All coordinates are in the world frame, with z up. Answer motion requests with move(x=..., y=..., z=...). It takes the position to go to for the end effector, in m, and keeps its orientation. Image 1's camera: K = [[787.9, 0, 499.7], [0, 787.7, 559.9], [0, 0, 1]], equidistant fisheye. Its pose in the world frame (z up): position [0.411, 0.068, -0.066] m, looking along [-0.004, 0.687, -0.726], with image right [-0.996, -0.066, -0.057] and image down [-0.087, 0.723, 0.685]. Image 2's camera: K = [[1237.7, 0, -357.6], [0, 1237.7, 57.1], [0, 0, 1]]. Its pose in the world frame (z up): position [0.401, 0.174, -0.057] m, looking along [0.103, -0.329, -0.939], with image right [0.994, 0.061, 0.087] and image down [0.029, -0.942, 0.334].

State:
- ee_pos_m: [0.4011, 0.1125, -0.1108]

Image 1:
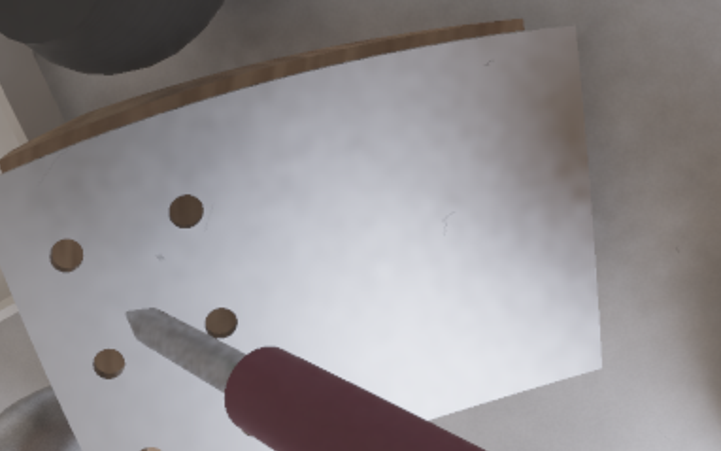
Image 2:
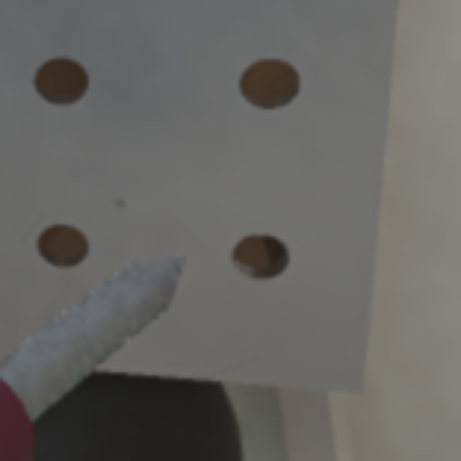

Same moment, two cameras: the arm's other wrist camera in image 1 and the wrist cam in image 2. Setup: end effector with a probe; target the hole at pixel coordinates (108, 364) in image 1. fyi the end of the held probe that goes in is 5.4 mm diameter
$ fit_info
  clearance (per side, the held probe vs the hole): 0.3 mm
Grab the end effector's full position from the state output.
[0.4011, 0.1125, -0.1108]
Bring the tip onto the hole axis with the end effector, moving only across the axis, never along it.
move(x=0.4069, y=0.1266, z=-0.1070)
